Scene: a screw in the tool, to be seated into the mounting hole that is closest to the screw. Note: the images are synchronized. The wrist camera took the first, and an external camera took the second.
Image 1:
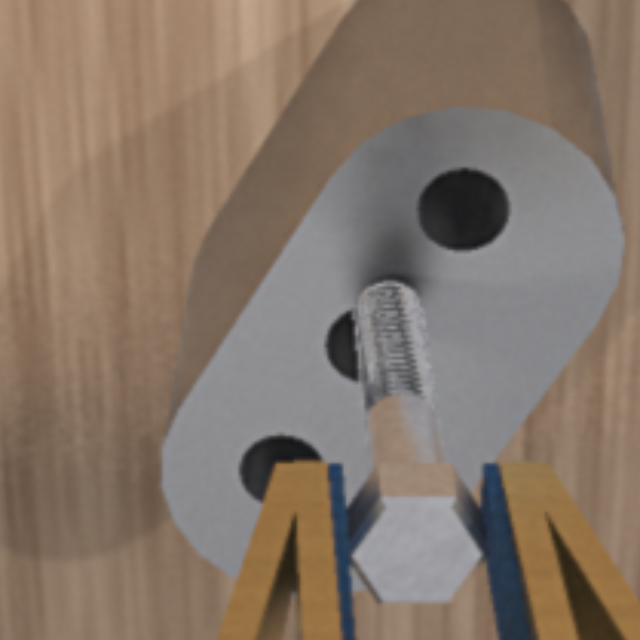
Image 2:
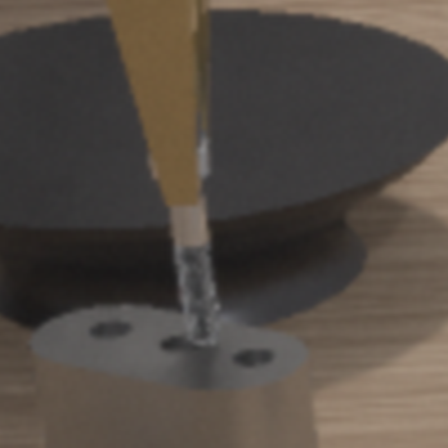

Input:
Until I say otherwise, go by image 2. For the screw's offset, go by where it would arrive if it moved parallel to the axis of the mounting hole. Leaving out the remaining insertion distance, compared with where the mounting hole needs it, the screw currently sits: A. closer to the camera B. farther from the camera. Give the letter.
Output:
A
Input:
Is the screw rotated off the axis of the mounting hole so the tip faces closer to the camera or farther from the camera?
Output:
Farther
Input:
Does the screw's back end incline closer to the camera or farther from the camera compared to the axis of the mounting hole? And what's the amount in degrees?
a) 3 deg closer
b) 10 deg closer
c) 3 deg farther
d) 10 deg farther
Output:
a
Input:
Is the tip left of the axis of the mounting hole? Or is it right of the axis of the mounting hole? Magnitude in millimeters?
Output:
3.3 mm right
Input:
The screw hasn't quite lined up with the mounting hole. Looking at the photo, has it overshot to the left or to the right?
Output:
It has overshot to the right.
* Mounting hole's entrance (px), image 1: (369, 345)
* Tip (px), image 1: (388, 311)
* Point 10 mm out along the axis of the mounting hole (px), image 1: (367, 414)
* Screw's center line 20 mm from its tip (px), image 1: (405, 454)
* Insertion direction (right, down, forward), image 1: [0.06, -0.52, 0.85]
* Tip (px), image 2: (204, 338)
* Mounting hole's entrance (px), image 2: (181, 343)
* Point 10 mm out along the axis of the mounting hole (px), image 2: (173, 281)
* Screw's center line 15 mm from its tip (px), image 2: (192, 247)
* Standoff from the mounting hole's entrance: 1.3 mm
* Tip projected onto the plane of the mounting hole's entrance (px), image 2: (205, 345)
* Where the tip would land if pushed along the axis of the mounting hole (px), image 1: (388, 302)
